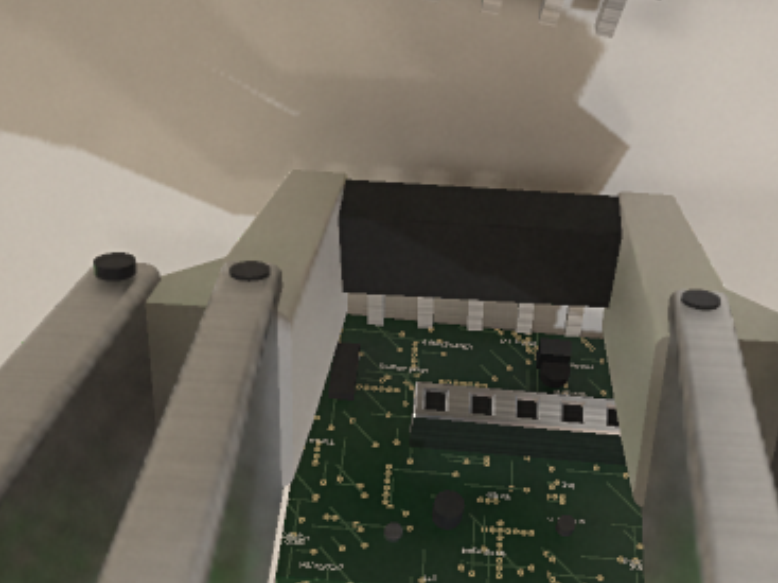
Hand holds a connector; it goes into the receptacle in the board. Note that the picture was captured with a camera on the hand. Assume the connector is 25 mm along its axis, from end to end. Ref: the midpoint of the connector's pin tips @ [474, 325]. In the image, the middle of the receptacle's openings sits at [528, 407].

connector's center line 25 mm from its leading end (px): [482, 206]
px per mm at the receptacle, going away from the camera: 4.9
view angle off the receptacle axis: 33°
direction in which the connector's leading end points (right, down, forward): [-0.07, 0.72, 0.70]
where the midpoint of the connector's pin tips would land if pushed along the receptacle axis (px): [464, 376]

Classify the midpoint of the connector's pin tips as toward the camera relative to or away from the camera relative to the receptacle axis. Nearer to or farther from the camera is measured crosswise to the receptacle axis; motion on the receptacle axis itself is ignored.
away

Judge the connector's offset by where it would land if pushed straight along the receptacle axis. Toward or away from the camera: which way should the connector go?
Toward the camera

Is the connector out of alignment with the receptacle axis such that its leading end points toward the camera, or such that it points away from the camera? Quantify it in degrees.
toward, 8°

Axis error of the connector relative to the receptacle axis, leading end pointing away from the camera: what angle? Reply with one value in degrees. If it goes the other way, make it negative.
-8

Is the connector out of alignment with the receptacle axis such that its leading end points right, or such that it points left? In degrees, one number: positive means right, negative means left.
6

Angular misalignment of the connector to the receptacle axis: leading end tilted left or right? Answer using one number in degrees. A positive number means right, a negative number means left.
6

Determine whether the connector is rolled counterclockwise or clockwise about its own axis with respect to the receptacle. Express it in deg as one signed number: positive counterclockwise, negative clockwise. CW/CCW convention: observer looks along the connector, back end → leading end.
-1
